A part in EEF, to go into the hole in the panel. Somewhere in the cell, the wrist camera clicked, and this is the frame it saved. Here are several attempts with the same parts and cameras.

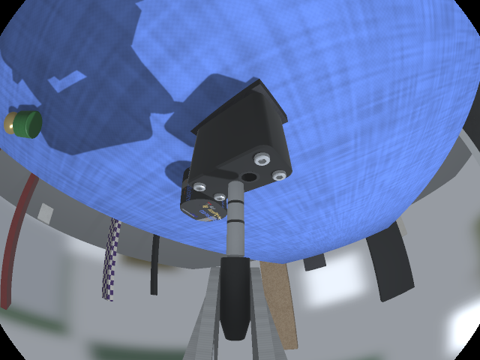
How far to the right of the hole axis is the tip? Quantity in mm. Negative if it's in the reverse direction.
-5.4

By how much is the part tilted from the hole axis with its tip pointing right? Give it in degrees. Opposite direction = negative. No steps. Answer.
0
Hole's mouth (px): (249, 177)

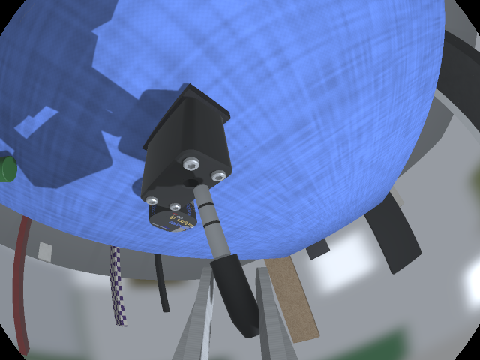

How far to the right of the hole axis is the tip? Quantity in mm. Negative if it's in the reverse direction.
3.8

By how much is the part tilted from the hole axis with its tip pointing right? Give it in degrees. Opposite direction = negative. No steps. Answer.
-10
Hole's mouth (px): (190, 183)

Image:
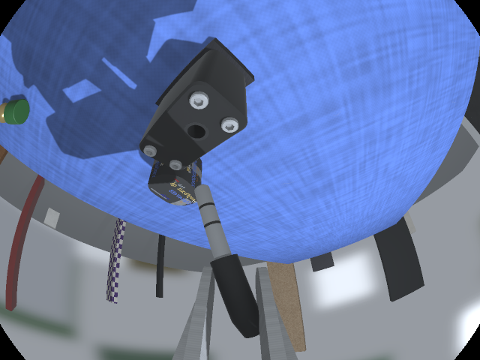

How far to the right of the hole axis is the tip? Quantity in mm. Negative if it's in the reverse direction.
5.6

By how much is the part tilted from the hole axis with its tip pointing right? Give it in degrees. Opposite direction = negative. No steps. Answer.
-19
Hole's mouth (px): (196, 131)

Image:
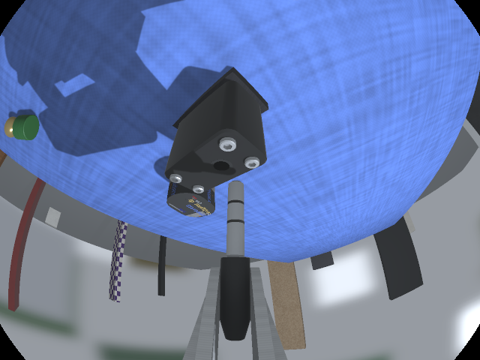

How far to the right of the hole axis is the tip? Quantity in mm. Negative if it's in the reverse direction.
6.2

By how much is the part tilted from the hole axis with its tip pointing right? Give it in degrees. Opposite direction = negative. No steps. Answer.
0
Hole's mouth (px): (221, 166)
